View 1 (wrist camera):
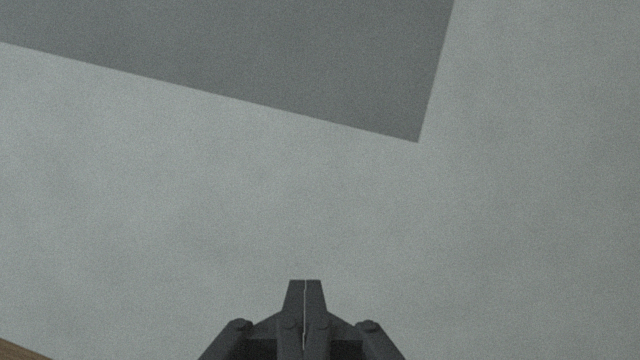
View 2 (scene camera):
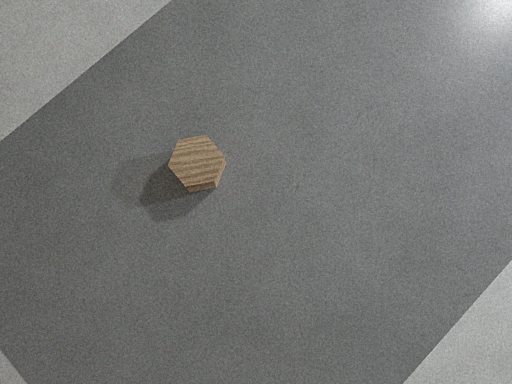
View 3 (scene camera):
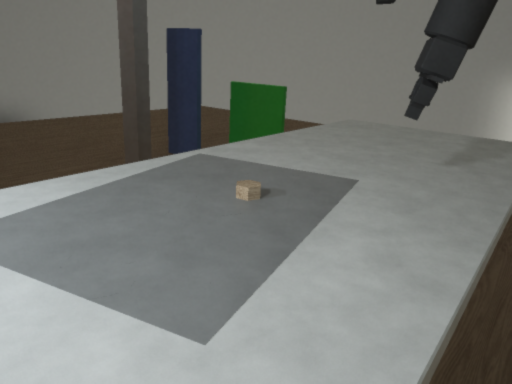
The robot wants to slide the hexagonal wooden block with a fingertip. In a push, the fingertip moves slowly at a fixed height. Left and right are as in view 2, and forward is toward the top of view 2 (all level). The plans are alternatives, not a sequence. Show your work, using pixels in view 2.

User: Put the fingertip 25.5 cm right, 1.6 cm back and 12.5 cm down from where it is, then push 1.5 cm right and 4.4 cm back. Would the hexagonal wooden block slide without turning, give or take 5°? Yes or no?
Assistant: Center of mass: (197, 164)
Path: (213, 125) to (230, 178)
Looking along the push, its line passes 2.1 cm left of the center of mass.
Pushing on the left turns it clockwise.
Answer: No

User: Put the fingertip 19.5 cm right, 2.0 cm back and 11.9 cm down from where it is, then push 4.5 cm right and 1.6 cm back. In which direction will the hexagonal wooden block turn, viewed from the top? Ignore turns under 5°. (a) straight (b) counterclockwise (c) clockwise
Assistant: Center of mass: (197, 164)
Path: (137, 126) to (193, 146)
Looking along the push, its line passes 1.2 cm left of the center of mass.
Pushing on the left turns it clockwise.
Answer: c

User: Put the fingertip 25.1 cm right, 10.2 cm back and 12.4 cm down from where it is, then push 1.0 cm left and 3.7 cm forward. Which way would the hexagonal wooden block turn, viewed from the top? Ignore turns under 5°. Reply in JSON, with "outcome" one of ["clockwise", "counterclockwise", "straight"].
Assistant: Center of mass: (197, 164)
Path: (205, 230) to (193, 183)
Looking along the push, its line passes 0.7 cm left of the center of mass.
Pushing on the left turns it clockwise.
Answer: {"outcome": "clockwise"}

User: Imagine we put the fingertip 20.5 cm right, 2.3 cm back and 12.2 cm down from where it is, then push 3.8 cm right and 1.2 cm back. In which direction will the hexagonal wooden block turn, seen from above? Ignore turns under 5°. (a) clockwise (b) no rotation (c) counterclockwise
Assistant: Center of mass: (197, 164)
Path: (150, 131) to (196, 145)
Looking along the push, its line passes 1.5 cm left of the center of mass.
Pushing on the left turns it clockwise.
Answer: a
